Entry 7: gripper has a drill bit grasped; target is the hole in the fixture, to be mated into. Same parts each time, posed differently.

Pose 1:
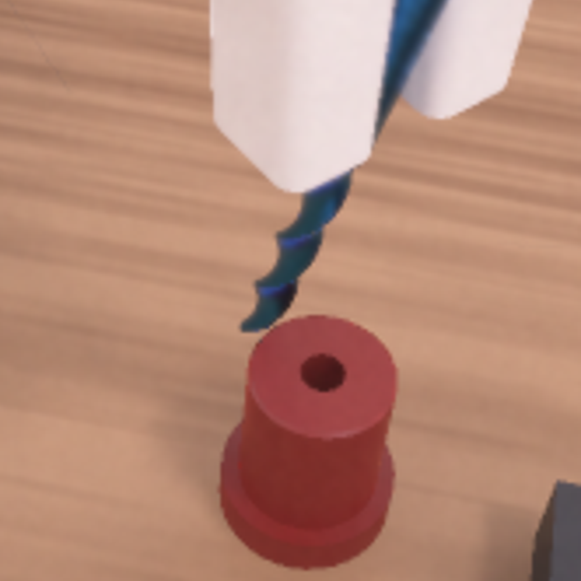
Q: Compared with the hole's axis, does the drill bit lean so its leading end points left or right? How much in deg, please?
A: left, 9°
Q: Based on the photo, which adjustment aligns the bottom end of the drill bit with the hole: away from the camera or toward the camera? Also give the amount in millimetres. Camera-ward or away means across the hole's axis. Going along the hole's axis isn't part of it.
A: toward, 5.2 mm
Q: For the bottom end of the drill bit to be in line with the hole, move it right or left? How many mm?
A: right, 7.5 mm
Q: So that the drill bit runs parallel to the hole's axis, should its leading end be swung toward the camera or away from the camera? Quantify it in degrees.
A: toward, 14°

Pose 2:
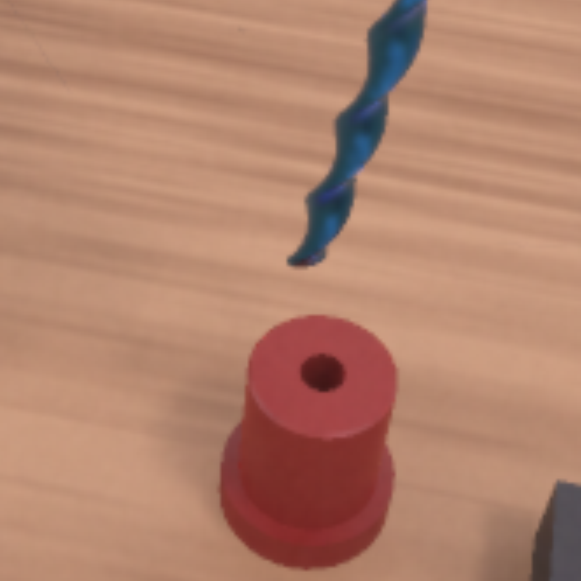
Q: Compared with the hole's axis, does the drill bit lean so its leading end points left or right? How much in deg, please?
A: left, 9°
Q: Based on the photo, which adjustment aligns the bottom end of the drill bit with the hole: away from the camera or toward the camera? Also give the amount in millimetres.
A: toward, 3.7 mm
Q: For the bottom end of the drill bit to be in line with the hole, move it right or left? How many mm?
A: right, 3.3 mm
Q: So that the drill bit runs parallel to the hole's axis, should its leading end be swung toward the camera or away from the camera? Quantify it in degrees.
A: toward, 3°

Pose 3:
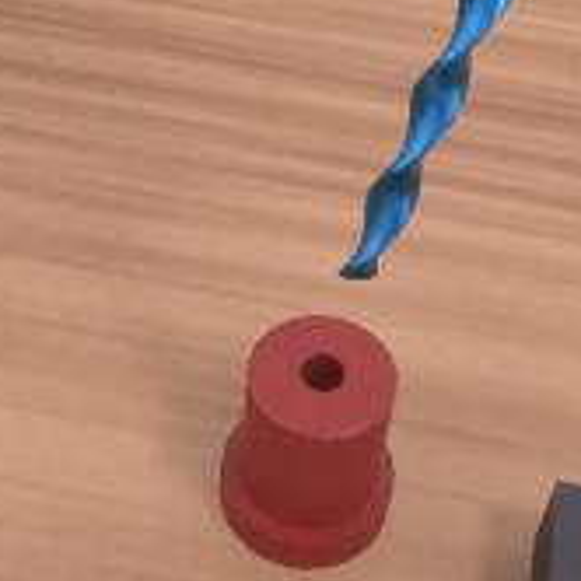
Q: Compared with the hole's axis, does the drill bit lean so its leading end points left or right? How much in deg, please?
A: left, 12°
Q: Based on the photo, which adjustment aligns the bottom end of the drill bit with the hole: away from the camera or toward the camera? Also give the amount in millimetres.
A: away, 1.8 mm
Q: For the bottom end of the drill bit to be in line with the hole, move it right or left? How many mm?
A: left, 1.8 mm
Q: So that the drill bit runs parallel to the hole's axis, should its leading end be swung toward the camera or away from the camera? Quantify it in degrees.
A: away, 15°

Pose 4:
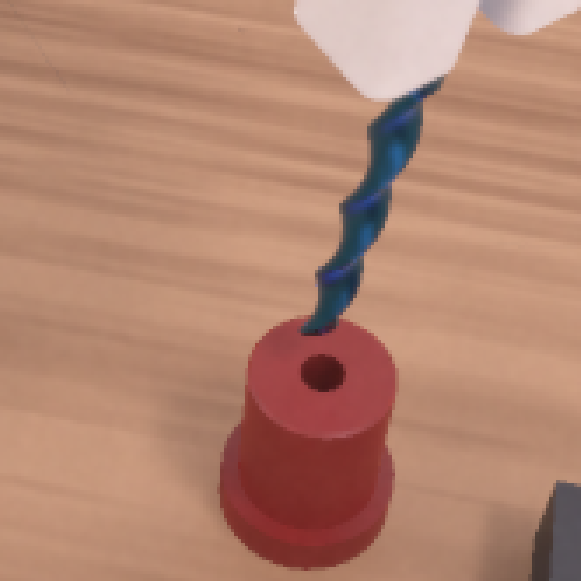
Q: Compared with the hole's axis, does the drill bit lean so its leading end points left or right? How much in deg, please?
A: left, 7°
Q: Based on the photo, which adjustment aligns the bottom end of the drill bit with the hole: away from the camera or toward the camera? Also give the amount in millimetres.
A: toward, 0.9 mm
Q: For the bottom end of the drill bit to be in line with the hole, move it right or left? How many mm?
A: right, 1.1 mm
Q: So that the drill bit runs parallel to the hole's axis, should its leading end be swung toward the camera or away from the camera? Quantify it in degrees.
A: toward, 5°

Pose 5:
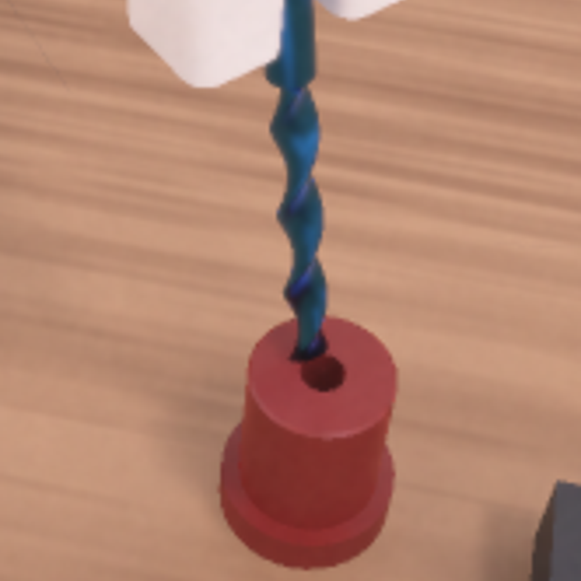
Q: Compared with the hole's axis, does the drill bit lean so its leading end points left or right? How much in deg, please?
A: right, 7°
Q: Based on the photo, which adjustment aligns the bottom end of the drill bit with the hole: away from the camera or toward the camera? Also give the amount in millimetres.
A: toward, 2.0 mm
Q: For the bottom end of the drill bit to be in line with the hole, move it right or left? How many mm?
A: right, 1.8 mm
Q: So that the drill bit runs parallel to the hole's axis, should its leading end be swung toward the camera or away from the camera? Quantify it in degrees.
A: 0°

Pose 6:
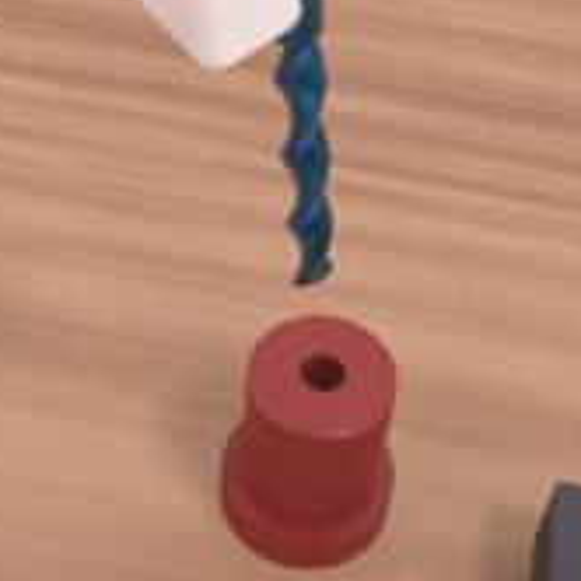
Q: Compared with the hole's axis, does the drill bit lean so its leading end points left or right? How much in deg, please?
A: right, 6°
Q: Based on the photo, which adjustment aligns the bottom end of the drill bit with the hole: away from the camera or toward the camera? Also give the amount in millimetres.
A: toward, 3.1 mm
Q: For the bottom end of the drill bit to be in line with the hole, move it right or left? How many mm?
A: right, 2.5 mm
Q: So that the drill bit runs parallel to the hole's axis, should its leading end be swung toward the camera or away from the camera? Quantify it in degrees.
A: toward, 10°

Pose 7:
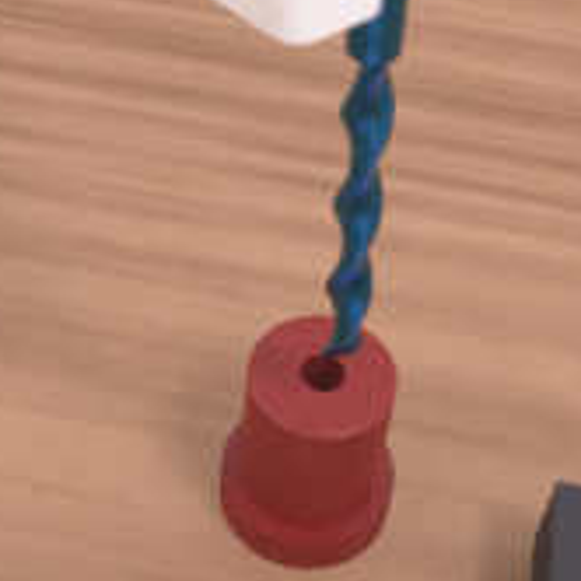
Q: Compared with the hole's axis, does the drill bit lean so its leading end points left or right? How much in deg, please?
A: right, 2°
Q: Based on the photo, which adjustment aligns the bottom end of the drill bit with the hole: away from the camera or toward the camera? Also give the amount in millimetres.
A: away, 3.9 mm
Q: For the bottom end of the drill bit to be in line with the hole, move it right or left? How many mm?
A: left, 1.6 mm
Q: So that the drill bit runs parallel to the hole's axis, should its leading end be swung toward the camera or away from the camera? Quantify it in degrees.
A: 0°

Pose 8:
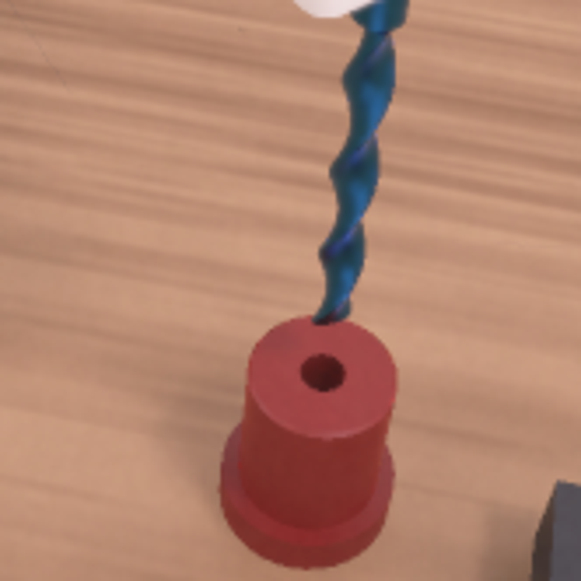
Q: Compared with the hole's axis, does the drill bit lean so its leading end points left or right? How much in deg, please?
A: 0°
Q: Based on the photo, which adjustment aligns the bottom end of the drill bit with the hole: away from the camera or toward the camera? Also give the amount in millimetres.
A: 0.0 mm
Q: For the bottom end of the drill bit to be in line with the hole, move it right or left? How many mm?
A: 0.0 mm
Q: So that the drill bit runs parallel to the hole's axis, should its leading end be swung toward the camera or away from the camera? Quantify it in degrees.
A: 0°
